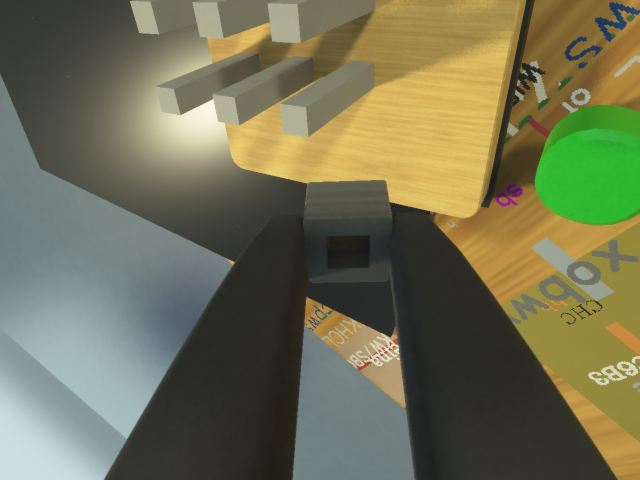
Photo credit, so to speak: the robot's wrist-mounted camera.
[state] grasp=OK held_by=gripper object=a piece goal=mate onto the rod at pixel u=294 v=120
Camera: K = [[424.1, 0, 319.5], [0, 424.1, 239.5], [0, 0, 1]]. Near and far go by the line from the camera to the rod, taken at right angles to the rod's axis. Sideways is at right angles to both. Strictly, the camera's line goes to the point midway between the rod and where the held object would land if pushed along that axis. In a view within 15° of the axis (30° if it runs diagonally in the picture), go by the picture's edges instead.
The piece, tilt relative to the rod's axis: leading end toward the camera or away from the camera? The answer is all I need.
Away
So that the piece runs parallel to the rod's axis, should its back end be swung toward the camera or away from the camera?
Away
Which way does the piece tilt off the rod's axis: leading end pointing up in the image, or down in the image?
Up
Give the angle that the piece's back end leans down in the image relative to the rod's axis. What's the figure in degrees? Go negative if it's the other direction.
20
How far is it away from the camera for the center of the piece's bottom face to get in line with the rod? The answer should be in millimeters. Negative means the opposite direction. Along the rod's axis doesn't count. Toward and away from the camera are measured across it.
7.1
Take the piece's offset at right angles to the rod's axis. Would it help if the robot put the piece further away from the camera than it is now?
Yes
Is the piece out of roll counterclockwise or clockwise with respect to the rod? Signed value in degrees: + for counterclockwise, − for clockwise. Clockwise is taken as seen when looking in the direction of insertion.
-1
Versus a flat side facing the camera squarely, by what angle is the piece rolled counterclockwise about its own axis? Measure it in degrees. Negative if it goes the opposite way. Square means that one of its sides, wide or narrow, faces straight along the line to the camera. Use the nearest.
0
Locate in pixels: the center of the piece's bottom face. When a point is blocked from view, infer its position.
(347, 212)
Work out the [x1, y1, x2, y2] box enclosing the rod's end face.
[279, 103, 308, 137]
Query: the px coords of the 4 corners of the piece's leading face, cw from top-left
(306, 181), (386, 179), (383, 240), (312, 242)
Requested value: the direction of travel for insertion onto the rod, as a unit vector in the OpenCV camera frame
[0.49, -0.55, 0.68]
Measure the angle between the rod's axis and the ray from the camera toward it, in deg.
39°
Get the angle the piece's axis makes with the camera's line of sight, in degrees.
36°
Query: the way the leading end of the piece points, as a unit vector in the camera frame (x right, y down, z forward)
[0.04, -0.64, 0.77]
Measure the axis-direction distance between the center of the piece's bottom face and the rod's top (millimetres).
16.1 mm
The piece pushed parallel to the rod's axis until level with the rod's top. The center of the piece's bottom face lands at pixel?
(373, 183)
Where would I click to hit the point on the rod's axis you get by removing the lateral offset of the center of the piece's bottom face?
(260, 143)
